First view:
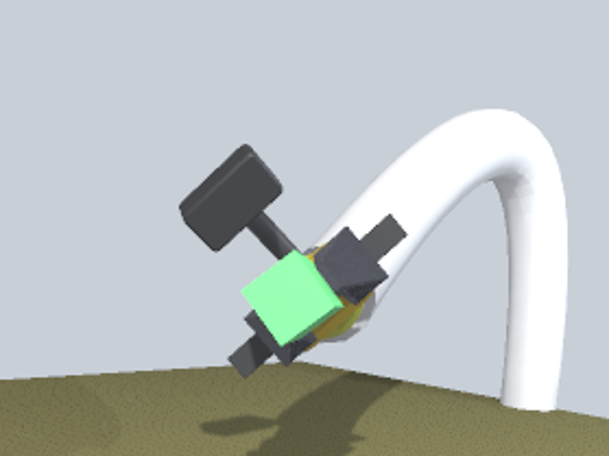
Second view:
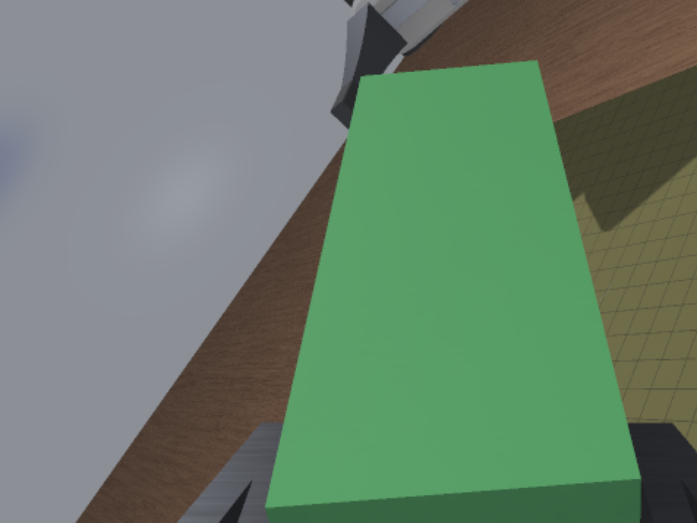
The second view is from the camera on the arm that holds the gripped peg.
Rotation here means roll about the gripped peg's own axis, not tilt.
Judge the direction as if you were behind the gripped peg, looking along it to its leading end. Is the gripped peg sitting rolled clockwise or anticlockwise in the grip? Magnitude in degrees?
5.1° anticlockwise
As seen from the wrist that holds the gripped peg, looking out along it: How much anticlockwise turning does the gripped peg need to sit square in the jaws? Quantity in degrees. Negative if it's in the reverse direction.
-5.1
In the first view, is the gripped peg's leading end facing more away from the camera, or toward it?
Toward
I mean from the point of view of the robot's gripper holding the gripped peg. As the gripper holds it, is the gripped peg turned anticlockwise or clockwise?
Anticlockwise
